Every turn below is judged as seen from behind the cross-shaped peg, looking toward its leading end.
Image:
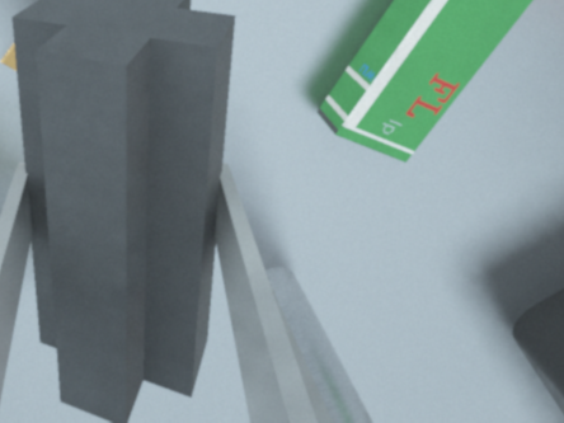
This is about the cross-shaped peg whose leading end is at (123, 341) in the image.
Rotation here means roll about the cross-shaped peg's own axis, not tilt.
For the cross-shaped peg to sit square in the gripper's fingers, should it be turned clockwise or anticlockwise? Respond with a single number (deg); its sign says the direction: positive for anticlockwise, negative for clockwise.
+21.1
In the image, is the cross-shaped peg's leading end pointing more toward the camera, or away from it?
away
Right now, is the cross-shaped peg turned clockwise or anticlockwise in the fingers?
clockwise
